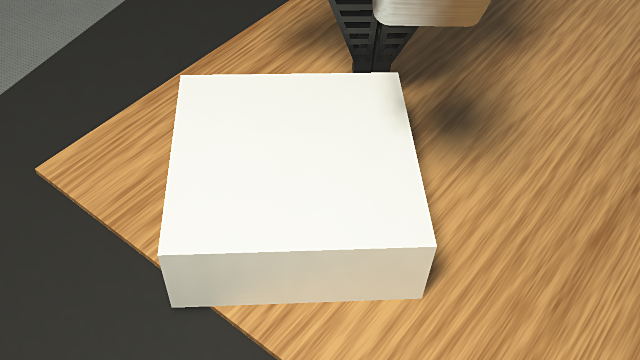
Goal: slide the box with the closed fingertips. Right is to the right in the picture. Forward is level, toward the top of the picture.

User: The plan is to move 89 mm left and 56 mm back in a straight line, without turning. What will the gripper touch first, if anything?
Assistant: The box
